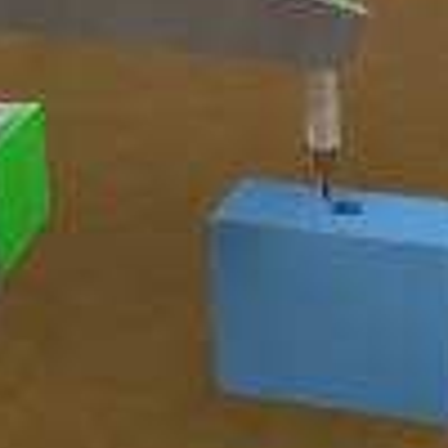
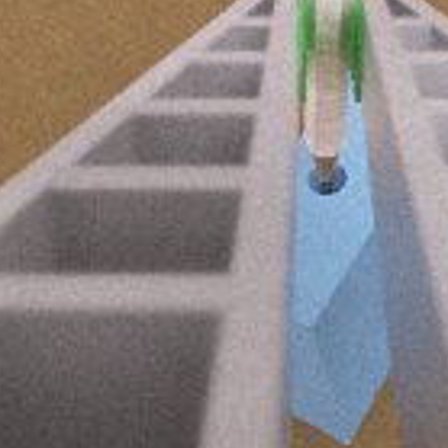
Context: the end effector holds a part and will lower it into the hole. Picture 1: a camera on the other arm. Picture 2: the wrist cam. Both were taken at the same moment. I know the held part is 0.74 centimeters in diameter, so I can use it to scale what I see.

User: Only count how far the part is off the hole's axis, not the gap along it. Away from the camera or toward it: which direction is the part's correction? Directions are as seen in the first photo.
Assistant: Away from the camera.

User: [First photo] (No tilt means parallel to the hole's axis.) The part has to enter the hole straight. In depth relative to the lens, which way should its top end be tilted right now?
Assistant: Away from the lens

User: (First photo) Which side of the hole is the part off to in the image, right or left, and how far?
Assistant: Left, 4 mm

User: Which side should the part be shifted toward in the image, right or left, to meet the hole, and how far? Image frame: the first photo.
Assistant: Right, 4 mm

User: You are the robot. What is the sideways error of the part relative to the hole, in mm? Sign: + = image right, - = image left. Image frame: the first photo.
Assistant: -4 mm

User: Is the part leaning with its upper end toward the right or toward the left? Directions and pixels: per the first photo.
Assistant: Its upper end is leaning toward the left.

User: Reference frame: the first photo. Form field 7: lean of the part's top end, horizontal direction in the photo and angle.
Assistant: Left, 3°
